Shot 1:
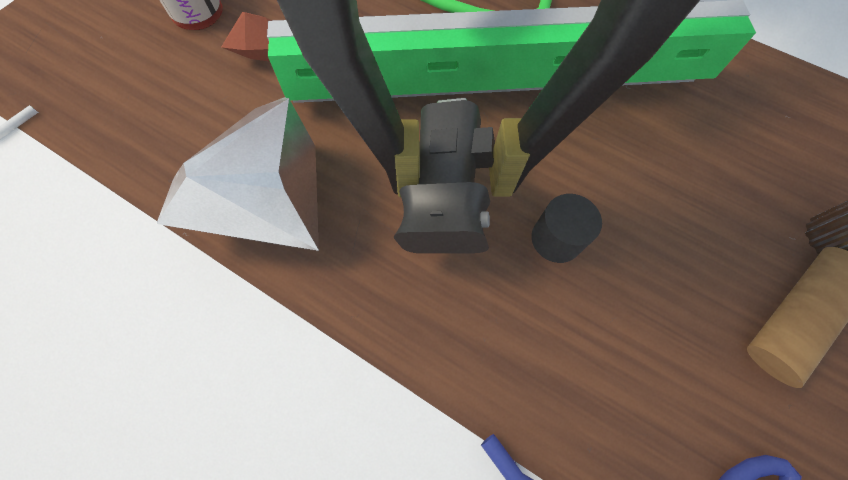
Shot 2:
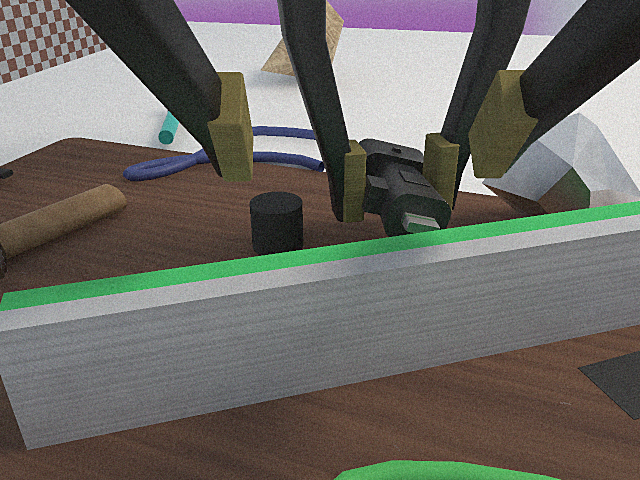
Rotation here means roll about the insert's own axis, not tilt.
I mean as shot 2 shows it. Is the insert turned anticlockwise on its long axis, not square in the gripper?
no
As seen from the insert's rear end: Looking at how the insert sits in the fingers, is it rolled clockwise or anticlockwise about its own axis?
anticlockwise
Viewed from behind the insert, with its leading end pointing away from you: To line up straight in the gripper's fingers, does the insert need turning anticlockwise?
no
